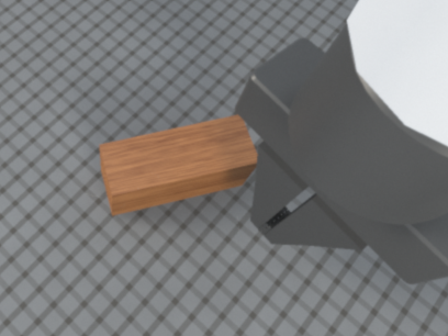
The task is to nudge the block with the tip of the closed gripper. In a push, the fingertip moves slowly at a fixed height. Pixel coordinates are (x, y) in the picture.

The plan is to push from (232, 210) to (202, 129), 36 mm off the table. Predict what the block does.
It slides, and turns counterclockwise by about 45° (seen from above).
